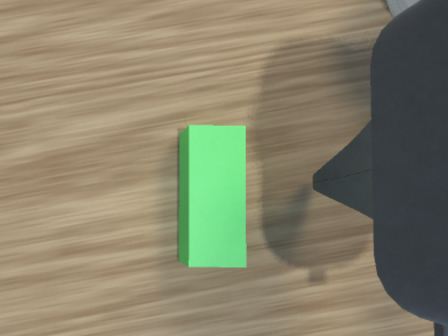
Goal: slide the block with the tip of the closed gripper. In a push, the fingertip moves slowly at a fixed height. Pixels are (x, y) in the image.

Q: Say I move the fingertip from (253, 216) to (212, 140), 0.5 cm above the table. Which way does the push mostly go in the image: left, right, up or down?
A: up

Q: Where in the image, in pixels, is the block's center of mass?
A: (210, 196)

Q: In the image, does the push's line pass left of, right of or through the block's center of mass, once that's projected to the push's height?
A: Right of it

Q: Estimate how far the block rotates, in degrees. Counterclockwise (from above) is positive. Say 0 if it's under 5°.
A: 16
